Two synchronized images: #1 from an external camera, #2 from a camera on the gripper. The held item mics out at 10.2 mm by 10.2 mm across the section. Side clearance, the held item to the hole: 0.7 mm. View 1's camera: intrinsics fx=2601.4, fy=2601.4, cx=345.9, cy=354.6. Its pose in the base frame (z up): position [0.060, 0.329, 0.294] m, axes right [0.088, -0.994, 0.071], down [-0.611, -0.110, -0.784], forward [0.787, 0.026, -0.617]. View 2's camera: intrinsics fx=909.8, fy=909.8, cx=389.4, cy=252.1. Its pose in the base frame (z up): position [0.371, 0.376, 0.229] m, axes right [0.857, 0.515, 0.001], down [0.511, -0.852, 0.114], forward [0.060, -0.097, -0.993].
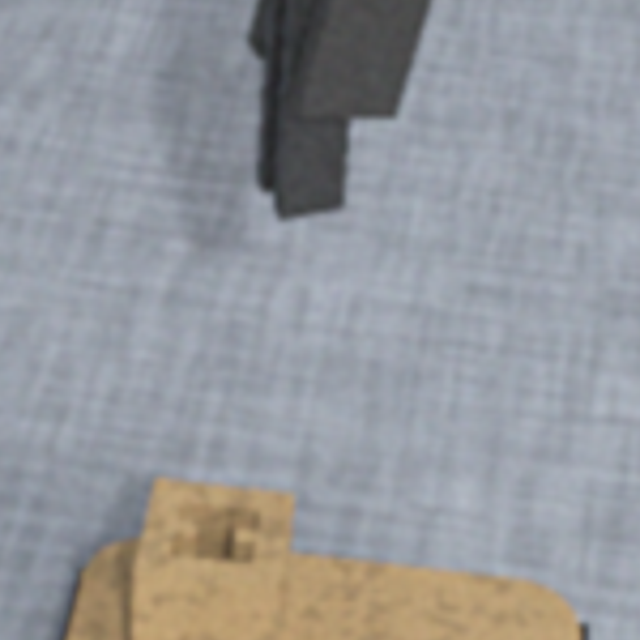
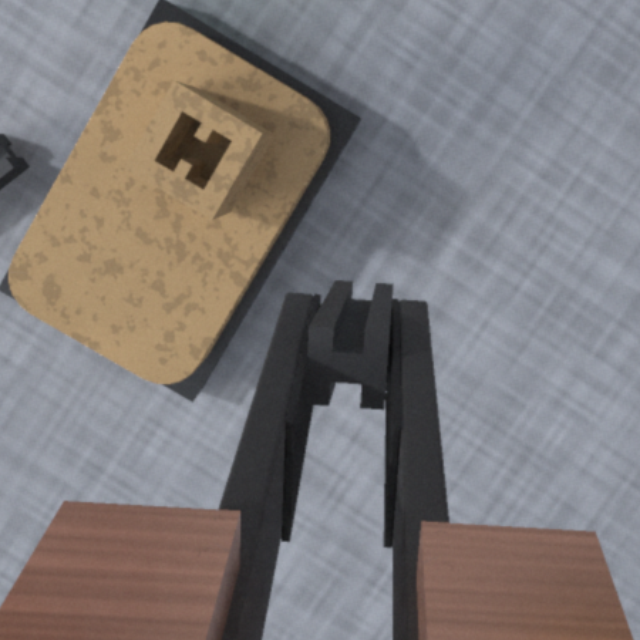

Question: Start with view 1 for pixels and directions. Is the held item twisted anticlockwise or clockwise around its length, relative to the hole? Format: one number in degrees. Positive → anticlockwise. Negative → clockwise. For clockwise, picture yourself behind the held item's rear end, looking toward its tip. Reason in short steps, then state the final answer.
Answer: Across its tip, its midline runs from (267, 201) to (331, 190)
Matched to the hole, that would run from (265, 192) to (333, 199)
So it's rolled about 27° anticlockwise
Final answer: 27
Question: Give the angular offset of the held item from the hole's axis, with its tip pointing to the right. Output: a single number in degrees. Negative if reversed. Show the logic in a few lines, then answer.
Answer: Tip at (299, 196)
10 mm back along its center line: (303, 141)
If it were straight, that would be at (303, 140)
The difference has a component of 0.1 px to the left
At about 6.78 px/mm, that's 0.1 / 6.78 = 0.0 mm
Its rear end leans asin(0.0 / 10) = 0° that way
Final answer: 0
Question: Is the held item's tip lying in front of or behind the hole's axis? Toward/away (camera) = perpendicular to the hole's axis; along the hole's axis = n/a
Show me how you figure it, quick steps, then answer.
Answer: View 1: tip at (299, 196), hole at (216, 532)
View 2: tip at (362, 310), hole at (193, 150)
Let g be the gap along the axis, d the offset away from view 1's camera, and s the offset to the right in view 1
s ≈ 9.1 mm
In view 1 it looks 50.9 mm out along the axis: 0.74 g + 0.67 d - 0.01 s = 50.9
In view 2 it looks -28.1 mm out along the axis: 0.21 g - 0.87 d + 0.45 s = -28.1
Solving: g = 29.1 mm, d = 44.0 mm
Final answer: behind
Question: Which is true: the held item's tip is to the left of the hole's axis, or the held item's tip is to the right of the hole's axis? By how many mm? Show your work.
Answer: Tip at (299, 196), hole at (216, 532)
Gap along the axis ≈ 28.9 mm
Pushed straight in, it lands at (288, 347)
Its miss has a component of 60.3 px to the right
Scale that way ≈ 6.67 px/mm
Offset = 60.3 / 6.67 = 9.0 mm
Final answer: 9.0 mm right
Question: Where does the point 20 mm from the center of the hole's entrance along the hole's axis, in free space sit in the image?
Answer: (222, 425)
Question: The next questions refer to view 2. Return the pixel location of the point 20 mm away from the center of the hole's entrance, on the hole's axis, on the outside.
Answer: (169, 151)
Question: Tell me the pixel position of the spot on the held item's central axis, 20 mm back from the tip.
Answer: (356, 332)
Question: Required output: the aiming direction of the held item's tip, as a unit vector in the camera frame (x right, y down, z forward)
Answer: [0.02, -0.10, 0.99]
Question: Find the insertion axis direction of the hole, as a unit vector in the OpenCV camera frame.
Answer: [0.00, -0.11, 0.99]
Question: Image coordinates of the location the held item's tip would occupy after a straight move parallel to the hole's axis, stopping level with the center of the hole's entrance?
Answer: (366, 285)
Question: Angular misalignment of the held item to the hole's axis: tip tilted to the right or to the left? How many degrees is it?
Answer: 1° right
